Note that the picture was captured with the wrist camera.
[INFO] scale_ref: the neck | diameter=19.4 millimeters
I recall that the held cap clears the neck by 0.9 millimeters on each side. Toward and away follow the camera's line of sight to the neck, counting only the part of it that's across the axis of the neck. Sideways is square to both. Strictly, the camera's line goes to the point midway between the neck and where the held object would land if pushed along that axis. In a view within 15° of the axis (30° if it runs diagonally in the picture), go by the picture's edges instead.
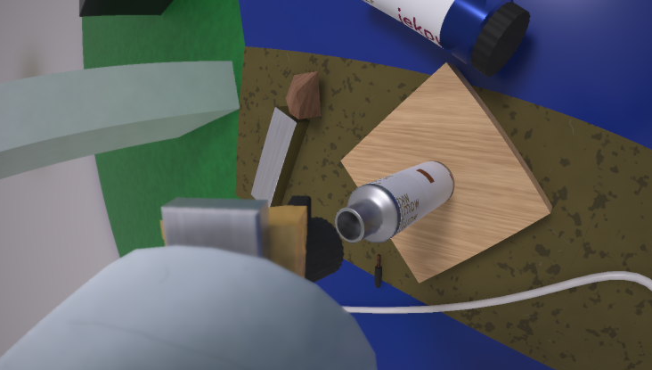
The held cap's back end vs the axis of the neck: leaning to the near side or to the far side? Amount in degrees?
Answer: far side, 2 degrees

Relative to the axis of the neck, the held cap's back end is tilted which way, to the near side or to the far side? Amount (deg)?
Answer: far side, 2 degrees

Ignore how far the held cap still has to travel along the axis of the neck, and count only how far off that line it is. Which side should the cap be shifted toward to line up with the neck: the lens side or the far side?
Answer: the far side
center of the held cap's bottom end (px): (321, 245)
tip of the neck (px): (348, 225)
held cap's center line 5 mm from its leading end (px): (313, 248)
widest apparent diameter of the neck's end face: 37 px
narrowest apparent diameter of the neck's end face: 27 px
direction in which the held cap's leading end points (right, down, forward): [0.65, -0.20, 0.73]
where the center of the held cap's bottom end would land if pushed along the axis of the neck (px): (360, 225)
